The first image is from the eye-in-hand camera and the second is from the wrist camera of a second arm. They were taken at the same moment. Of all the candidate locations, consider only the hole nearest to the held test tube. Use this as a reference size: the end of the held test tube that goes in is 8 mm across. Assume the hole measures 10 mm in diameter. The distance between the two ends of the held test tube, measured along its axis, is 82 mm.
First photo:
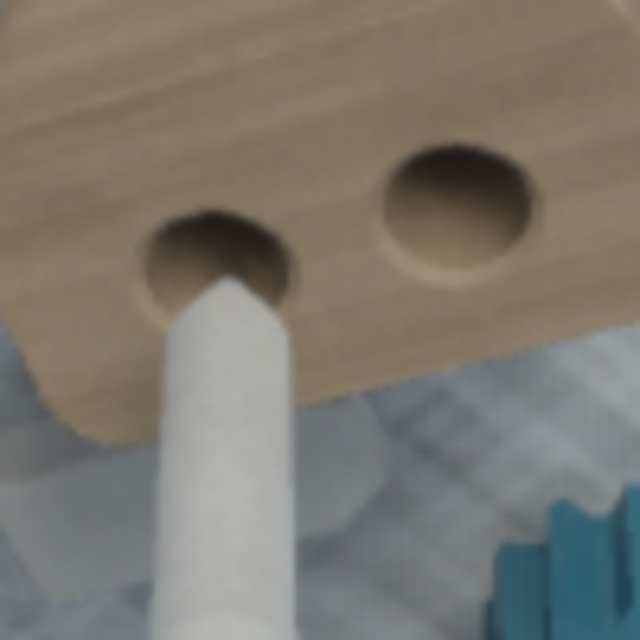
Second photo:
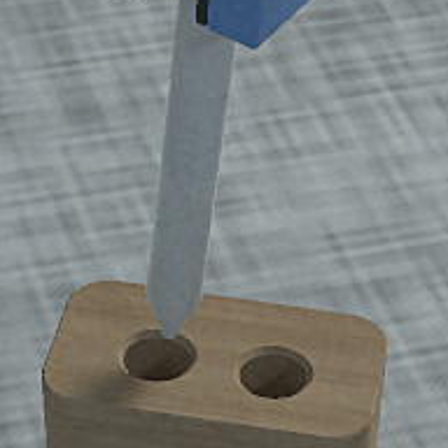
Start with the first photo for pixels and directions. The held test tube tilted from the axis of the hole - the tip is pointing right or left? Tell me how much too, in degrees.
Left, 3°
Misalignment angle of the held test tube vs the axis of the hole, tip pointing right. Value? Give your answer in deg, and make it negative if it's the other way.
-3
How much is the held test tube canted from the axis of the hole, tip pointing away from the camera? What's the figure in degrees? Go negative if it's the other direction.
+6
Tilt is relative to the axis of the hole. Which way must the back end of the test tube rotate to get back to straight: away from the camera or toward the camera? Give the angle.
Away from the camera, 6°
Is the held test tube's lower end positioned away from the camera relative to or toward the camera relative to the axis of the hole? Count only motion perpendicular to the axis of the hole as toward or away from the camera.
Toward
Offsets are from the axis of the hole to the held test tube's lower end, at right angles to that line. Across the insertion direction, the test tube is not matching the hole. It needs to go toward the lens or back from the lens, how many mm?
Back from the lens, 1.5 mm.
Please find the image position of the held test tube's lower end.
(228, 291)
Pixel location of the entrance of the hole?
(215, 279)
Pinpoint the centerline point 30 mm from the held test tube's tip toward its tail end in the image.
(224, 557)
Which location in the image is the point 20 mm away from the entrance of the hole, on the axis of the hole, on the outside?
(191, 465)
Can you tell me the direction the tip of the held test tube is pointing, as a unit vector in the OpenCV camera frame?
[-0.01, -0.59, 0.81]
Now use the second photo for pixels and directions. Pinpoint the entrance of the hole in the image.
(157, 355)
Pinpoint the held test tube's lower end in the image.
(168, 334)
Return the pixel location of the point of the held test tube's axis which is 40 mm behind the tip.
(200, 85)
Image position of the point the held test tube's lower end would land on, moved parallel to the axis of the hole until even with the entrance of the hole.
(168, 352)
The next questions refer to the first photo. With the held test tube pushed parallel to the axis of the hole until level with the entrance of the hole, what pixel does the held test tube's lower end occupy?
(231, 263)
